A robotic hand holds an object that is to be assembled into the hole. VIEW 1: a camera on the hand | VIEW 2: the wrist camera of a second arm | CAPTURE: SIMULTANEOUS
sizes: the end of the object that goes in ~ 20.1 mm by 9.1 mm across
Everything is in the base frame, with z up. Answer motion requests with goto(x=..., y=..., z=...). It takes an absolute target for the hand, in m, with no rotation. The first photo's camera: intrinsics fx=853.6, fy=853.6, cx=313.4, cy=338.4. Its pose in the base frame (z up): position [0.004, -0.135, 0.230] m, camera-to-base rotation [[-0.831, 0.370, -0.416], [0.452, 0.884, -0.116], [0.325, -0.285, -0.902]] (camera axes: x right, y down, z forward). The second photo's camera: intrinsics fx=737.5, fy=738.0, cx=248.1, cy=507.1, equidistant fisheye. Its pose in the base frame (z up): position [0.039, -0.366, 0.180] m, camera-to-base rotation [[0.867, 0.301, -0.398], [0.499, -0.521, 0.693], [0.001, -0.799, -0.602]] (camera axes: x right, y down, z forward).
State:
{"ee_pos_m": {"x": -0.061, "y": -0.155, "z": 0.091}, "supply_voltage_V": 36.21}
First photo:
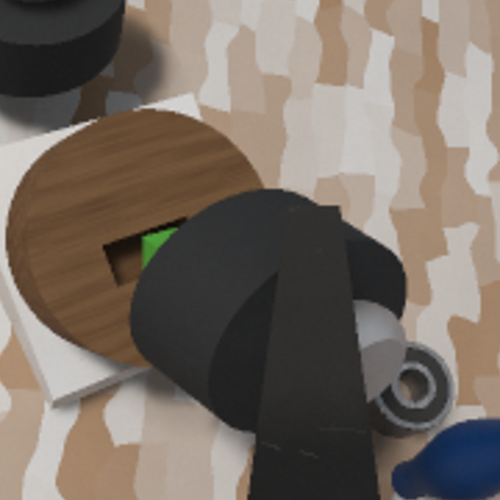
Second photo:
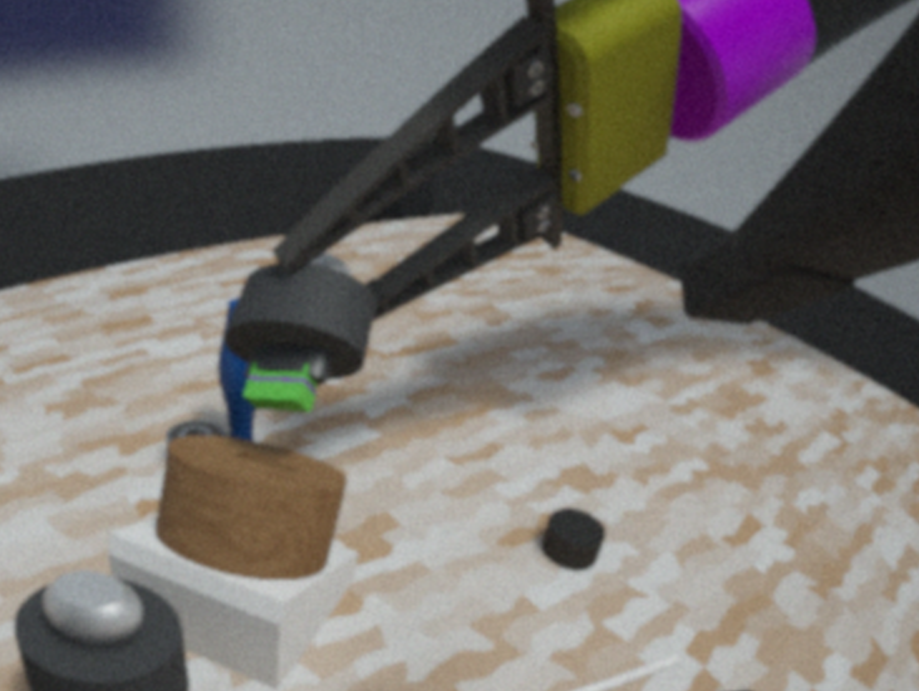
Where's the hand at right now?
{"x": -0.061, "y": -0.155, "z": 0.091}
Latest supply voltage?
36.21 V
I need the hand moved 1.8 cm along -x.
goto(x=-0.079, y=-0.155, z=0.091)
